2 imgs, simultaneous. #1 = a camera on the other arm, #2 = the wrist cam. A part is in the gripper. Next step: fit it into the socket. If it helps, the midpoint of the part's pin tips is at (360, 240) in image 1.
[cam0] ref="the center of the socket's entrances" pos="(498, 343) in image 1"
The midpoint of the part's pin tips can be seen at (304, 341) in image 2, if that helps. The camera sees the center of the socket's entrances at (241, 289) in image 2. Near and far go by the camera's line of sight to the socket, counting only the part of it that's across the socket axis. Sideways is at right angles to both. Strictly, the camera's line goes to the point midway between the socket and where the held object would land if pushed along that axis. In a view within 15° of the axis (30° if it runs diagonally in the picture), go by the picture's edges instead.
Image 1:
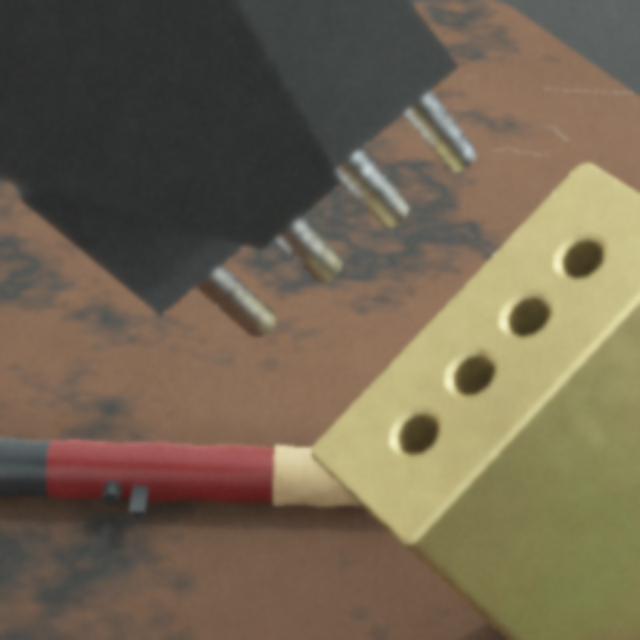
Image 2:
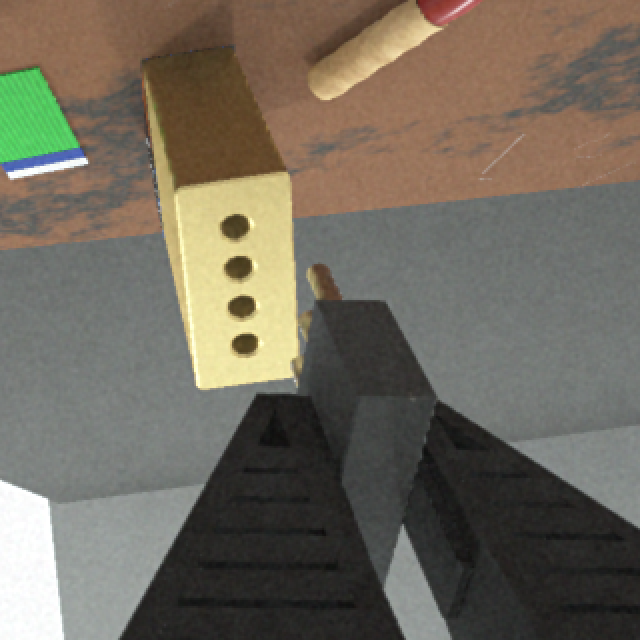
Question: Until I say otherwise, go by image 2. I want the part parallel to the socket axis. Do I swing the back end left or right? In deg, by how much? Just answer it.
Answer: Left, 1°

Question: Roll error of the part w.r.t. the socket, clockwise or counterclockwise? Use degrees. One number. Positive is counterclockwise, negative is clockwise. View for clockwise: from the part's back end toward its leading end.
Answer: -12

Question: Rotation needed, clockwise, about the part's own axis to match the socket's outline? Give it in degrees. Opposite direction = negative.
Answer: -12

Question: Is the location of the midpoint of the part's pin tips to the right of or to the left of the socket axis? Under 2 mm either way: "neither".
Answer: Right

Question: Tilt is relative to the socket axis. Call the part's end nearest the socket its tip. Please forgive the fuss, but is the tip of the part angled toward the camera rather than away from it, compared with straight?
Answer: No

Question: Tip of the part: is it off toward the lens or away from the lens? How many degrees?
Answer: Away from the lens, 2°

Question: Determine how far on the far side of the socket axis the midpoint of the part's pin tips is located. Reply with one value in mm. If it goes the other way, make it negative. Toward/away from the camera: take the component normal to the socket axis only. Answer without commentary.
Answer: -1.8

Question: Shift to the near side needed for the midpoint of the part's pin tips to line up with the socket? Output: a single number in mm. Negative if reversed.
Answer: -1.8

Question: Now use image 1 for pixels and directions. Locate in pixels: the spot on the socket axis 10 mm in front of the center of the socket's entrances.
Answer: (456, 290)

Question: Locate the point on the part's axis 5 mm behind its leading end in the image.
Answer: (332, 211)

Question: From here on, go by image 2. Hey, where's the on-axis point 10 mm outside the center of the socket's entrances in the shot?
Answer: (253, 329)

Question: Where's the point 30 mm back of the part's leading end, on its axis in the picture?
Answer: (367, 500)

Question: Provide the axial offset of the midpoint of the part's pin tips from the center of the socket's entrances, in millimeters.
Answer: 17.8 mm

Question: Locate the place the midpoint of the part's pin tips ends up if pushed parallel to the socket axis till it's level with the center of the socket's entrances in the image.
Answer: (277, 268)

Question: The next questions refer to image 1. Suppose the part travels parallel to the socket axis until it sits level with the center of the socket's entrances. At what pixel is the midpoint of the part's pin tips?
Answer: (441, 337)

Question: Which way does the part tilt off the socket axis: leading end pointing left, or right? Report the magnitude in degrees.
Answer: Right, 2°

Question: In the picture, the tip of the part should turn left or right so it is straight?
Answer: left

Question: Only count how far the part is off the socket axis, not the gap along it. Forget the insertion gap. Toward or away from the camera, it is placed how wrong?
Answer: Too far away from the camera

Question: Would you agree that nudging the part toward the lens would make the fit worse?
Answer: No
